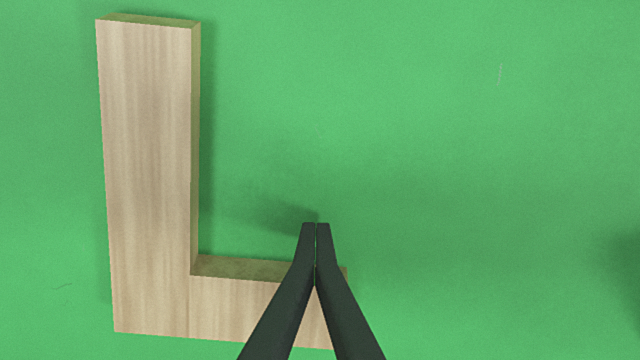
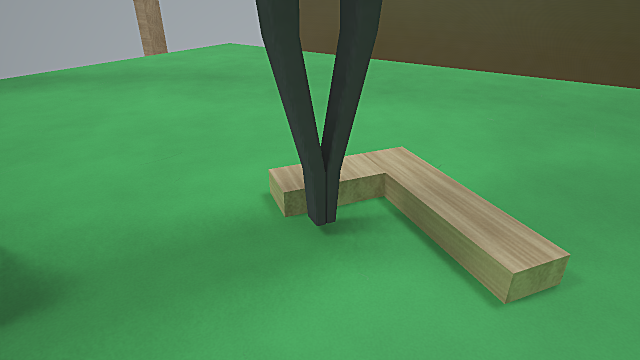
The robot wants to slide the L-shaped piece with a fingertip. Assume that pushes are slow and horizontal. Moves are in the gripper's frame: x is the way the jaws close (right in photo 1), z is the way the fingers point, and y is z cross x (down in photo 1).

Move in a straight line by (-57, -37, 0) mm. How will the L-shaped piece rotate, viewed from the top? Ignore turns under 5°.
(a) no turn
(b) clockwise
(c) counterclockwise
c
